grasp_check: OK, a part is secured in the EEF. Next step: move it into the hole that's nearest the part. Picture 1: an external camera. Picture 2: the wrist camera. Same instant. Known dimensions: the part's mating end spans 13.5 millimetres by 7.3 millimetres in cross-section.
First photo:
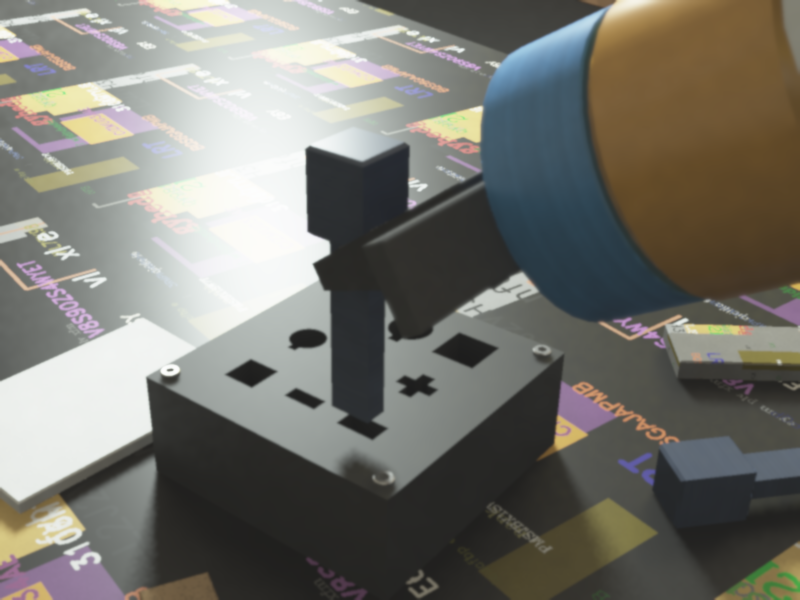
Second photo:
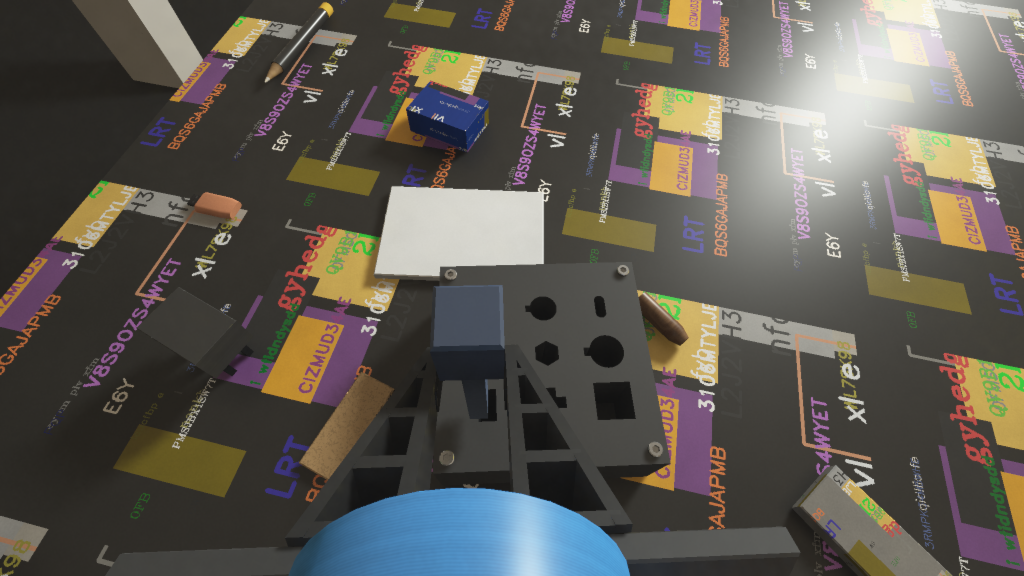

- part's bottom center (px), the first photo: (357, 410)
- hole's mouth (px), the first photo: (362, 425)
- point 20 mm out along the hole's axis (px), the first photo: (362, 368)
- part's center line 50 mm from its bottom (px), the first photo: (357, 255)
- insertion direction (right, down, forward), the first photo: [-0.02, 0.87, 0.49]
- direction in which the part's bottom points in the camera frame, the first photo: [-0.02, 0.87, 0.49]
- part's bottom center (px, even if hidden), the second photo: (479, 402)
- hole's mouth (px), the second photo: (487, 405)
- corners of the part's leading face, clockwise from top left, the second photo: (471, 387), (486, 387), (487, 417), (471, 418)
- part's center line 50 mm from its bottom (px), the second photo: (473, 358)
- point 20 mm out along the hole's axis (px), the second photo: (486, 391)
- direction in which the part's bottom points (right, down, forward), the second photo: [-0.02, 0.49, 0.87]
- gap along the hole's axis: 7.7 mm
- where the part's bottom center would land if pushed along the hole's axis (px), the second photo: (479, 407)
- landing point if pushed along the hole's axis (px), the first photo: (357, 431)
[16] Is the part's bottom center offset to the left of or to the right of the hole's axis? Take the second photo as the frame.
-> left
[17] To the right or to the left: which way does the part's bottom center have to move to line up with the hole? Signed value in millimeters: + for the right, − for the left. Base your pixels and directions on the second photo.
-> 3.4
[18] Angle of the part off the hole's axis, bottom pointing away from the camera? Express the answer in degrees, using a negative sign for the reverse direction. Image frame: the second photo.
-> 0
